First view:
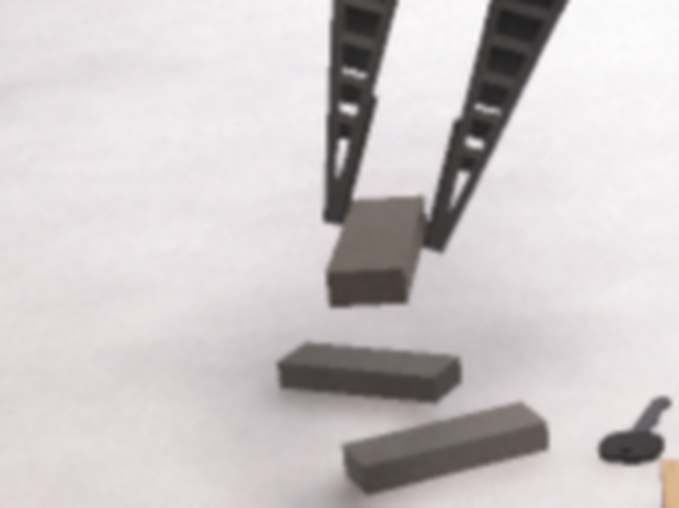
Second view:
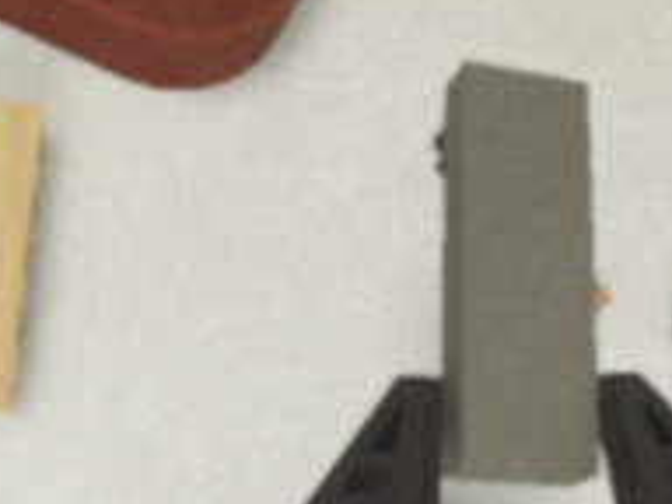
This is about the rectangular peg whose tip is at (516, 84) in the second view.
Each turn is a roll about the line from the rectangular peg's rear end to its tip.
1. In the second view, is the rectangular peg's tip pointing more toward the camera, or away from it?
away
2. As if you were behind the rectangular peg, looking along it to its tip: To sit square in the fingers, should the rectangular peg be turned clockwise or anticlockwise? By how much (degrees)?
anticlockwise, 20°
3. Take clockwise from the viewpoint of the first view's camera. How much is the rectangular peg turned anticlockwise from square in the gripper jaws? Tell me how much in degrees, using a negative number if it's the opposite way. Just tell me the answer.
20
